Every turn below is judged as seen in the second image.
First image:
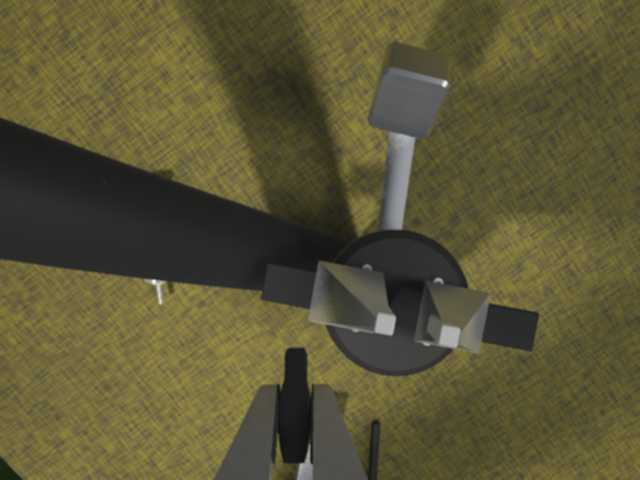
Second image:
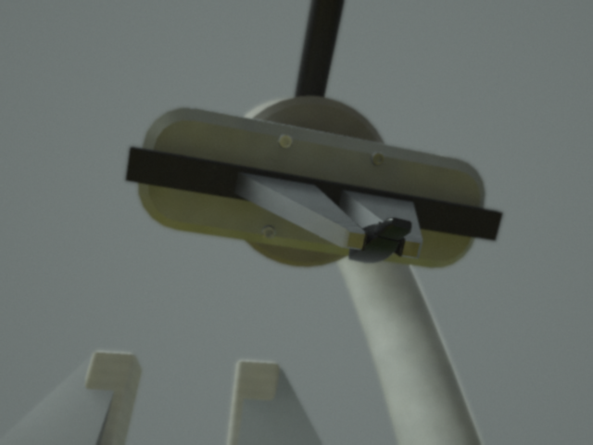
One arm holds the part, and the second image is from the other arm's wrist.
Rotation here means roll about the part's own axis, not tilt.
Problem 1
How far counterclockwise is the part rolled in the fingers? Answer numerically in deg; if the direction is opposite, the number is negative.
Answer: -4
